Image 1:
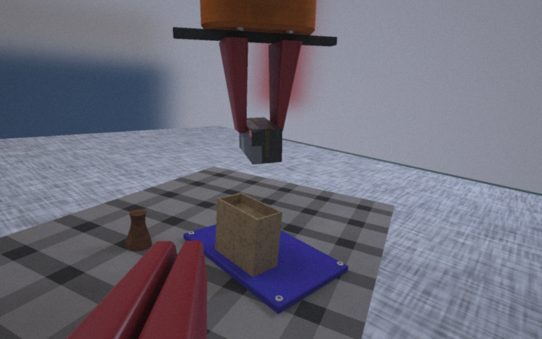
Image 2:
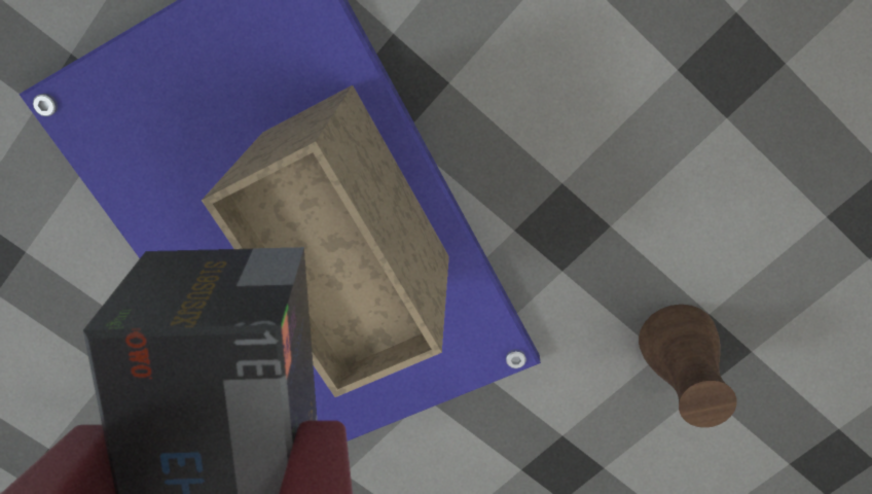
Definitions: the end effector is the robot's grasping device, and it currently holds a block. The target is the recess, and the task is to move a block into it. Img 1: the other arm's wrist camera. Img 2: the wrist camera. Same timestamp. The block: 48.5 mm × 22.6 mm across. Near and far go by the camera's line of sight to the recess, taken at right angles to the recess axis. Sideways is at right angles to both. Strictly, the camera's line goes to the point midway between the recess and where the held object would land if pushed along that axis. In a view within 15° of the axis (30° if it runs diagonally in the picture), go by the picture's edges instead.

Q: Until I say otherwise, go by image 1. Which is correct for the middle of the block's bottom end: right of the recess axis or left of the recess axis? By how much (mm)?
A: 6 mm right
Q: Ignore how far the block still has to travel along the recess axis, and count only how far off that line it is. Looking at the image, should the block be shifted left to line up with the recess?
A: Yes
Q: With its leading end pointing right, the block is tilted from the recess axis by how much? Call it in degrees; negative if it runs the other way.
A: 4.8
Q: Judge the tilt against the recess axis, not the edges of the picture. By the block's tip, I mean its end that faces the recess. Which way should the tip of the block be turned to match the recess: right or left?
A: Left
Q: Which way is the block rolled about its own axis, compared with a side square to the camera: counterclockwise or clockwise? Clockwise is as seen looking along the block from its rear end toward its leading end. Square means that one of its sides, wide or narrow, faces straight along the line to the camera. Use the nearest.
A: Counterclockwise
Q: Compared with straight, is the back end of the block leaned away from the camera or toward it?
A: Toward the camera
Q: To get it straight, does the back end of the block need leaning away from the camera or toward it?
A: Away from the camera
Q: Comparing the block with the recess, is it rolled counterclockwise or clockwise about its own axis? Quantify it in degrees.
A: 27.2° clockwise
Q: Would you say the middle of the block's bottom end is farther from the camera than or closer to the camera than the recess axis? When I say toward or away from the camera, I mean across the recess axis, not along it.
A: Closer
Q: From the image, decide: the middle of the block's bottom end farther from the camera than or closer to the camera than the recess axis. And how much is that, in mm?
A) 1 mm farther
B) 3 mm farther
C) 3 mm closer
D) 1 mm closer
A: D
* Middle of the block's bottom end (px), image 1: [259, 154]
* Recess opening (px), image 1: [248, 204]
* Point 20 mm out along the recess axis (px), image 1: [250, 182]
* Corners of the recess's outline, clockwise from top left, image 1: [219, 198], [241, 193], [279, 211], [257, 218]
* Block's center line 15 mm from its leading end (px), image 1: [258, 136]
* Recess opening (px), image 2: [326, 279]
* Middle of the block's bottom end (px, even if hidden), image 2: [243, 391]
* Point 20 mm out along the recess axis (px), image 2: [307, 328]
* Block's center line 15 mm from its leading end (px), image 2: [223, 450]
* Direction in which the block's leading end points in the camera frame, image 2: [-0.05, -0.37, 0.93]
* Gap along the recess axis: 44 mm
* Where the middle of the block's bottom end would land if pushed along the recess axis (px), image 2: [301, 267]
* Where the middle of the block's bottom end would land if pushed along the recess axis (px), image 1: [255, 205]
